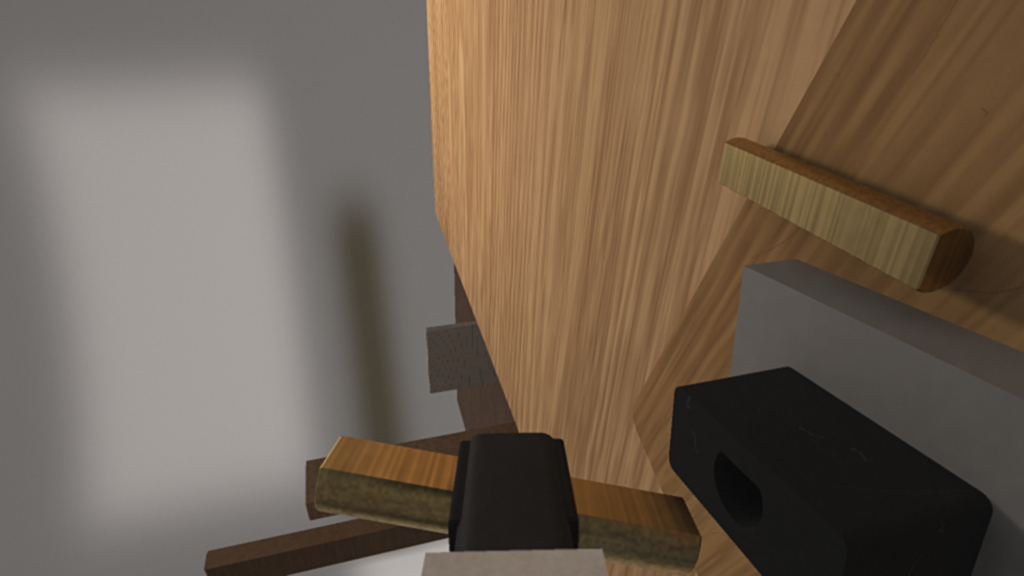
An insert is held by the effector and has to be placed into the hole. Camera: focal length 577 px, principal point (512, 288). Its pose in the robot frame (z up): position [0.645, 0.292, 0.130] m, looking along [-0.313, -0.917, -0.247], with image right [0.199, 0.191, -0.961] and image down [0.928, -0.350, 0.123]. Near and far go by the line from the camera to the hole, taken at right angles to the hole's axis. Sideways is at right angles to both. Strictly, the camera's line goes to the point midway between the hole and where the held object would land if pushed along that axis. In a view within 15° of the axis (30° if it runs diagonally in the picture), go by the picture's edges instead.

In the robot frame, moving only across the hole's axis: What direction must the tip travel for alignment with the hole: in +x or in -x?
-x
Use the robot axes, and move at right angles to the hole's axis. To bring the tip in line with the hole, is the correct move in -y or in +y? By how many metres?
-y, 0.005 m
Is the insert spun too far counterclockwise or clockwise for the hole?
Counterclockwise
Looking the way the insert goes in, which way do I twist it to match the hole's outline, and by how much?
Clockwise, 6°
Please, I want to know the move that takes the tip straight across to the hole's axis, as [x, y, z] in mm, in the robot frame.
[-6.1, -4.5, 0.0]
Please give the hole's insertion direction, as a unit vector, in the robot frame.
[0.00, 0.00, -1.00]
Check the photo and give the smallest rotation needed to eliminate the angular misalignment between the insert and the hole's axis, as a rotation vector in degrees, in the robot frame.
[-6, 21, 0]
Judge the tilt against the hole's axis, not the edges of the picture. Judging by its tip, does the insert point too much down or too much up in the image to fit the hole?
down
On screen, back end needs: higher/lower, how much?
Lower, 22°
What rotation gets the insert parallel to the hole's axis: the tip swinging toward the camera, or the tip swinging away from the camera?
Away
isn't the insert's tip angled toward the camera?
yes
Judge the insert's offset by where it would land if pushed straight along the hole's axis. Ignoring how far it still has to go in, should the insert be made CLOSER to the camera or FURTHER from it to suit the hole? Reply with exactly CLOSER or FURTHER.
FURTHER
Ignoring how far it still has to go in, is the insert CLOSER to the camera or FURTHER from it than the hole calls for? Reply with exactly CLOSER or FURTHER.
CLOSER
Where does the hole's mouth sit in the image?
(736, 488)
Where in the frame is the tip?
(687, 534)
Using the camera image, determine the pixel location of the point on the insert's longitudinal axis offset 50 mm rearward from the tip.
(456, 492)
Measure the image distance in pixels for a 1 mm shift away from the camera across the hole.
2.3
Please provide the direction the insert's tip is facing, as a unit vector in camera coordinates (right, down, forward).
[0.98, 0.19, 0.03]
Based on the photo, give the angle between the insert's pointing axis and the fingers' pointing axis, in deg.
92 deg
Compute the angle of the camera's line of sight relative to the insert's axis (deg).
69 deg
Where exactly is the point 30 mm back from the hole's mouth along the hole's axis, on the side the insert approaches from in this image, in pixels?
(617, 517)
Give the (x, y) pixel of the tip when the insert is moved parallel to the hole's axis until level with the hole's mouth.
(757, 516)
